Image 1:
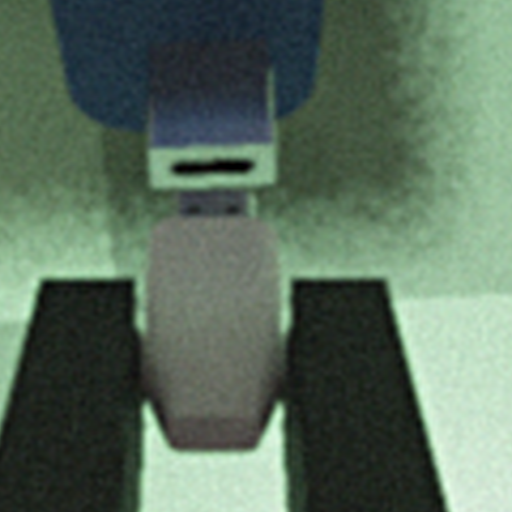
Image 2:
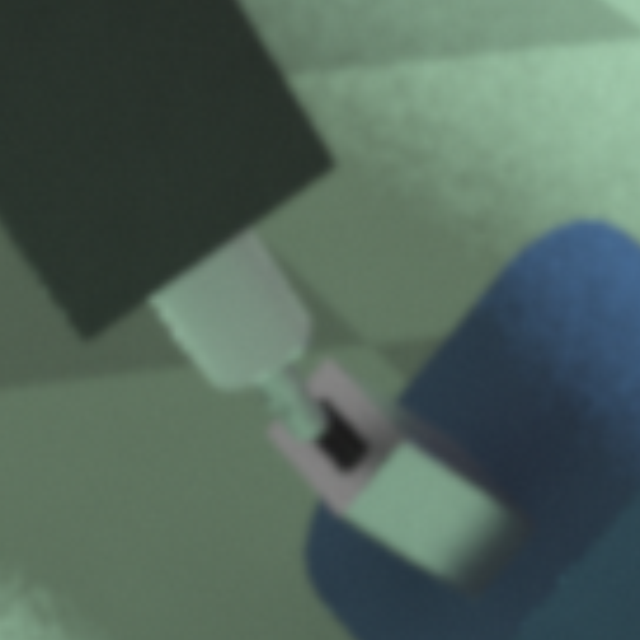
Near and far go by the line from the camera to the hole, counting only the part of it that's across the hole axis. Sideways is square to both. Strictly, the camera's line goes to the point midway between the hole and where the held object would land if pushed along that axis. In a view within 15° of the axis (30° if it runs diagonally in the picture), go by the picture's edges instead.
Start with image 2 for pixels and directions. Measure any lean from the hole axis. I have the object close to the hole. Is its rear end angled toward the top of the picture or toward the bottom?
Top
